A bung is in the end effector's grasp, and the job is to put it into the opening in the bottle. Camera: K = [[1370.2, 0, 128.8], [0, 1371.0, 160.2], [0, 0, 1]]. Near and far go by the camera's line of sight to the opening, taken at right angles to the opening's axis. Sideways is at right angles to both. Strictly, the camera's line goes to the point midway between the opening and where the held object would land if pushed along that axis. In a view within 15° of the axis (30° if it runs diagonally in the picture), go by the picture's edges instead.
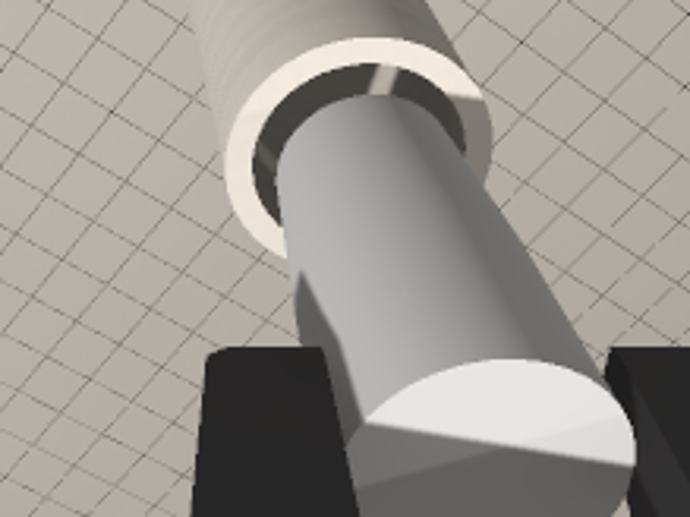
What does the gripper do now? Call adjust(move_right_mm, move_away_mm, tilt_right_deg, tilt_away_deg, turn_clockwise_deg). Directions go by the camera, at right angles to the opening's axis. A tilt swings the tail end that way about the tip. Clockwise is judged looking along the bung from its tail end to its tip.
adjust(0.0, 0.1, 0, 0, 0)
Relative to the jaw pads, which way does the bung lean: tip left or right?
Left
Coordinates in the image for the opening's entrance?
x=358, y=160
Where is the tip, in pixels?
x=364, y=173
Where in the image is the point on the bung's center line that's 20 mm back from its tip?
x=429, y=339
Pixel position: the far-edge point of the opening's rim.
x=390, y=241
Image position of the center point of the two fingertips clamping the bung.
x=461, y=371
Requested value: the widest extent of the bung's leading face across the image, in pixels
180 px
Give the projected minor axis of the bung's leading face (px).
149 px
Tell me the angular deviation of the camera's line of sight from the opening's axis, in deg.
32°
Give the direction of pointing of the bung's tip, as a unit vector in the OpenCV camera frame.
[-0.05, -0.50, 0.87]
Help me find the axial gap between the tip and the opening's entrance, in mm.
2 mm
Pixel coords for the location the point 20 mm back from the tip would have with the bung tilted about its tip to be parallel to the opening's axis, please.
x=429, y=339
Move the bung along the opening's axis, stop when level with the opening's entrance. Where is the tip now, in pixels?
x=359, y=158
